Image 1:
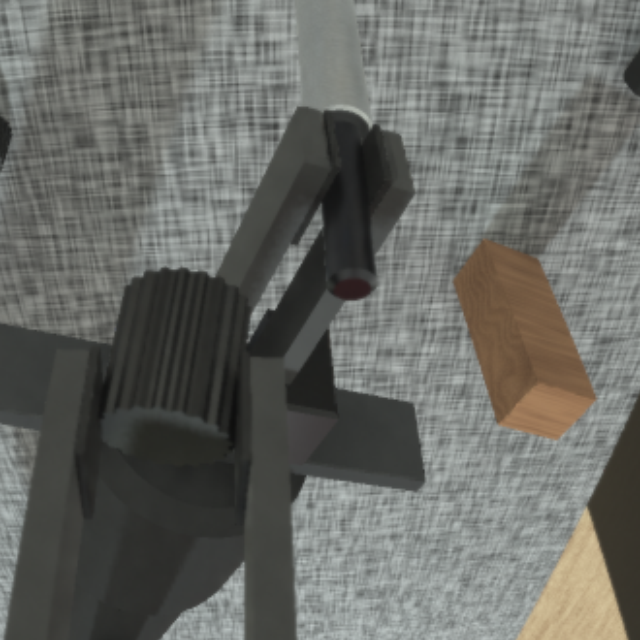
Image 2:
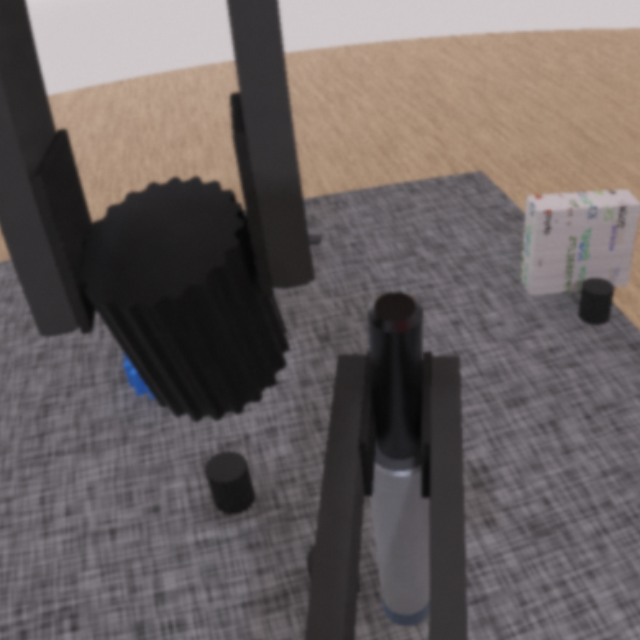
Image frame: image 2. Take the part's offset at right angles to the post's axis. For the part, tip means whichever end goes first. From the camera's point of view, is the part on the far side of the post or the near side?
The near side
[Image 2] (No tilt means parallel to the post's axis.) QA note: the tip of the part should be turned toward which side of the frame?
Left
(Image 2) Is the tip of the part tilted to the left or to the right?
The tip is tilted to the right.
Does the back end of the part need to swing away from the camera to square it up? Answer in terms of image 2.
Yes
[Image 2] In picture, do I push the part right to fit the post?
Yes
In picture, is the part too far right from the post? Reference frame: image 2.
No
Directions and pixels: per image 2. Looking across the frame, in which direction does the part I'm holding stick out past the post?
To the left.
